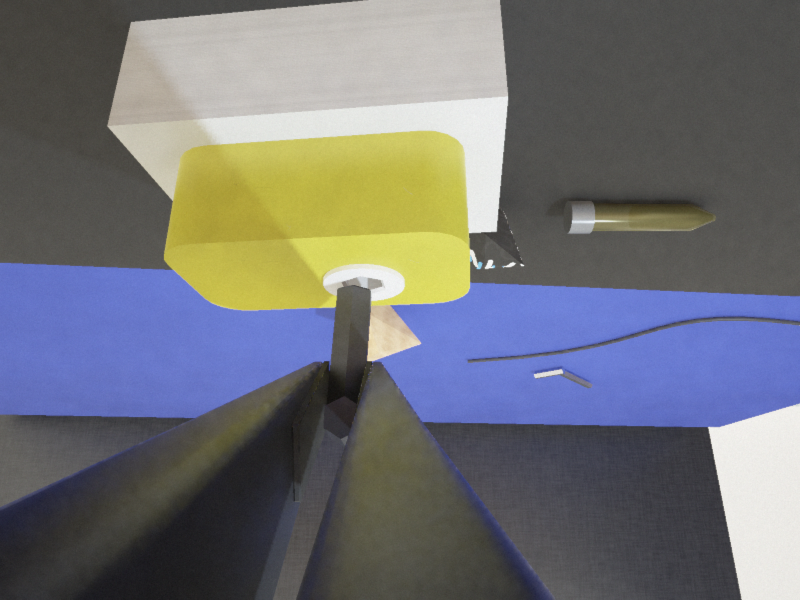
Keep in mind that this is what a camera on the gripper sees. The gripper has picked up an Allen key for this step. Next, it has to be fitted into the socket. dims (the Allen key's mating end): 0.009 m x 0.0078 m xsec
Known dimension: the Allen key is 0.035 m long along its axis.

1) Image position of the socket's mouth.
[364, 285]

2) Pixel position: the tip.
[354, 291]

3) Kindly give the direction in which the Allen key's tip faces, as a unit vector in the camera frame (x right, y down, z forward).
[0.05, -0.93, 0.37]

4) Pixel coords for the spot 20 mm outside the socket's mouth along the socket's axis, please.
[361, 368]

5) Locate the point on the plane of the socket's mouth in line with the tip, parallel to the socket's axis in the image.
[355, 285]

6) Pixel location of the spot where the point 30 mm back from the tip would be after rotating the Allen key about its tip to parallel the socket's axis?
[350, 419]

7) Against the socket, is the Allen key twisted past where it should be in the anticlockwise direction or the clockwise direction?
clockwise

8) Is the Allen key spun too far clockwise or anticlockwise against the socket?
clockwise

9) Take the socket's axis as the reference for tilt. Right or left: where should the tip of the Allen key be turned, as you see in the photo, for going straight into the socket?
left

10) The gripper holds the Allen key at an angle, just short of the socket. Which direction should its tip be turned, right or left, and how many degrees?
Left, 3 degrees

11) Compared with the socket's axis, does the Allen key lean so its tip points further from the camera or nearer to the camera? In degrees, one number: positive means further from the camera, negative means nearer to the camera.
-1

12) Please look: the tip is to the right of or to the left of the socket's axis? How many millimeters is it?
Left, 2.1 mm

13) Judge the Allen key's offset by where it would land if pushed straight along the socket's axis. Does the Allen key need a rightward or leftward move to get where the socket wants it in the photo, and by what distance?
Rightward, 2.1 mm
